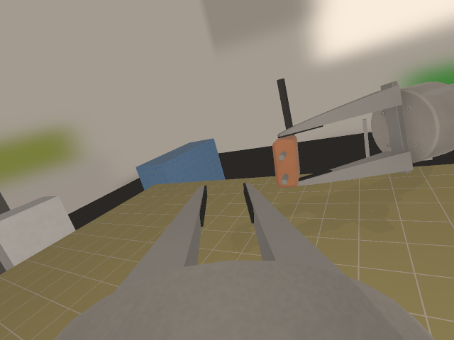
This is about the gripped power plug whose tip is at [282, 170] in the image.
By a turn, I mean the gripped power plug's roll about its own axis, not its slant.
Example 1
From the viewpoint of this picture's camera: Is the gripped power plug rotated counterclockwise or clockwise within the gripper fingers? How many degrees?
7.1° clockwise

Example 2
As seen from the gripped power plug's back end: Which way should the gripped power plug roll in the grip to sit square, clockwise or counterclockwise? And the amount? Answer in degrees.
7.1° clockwise
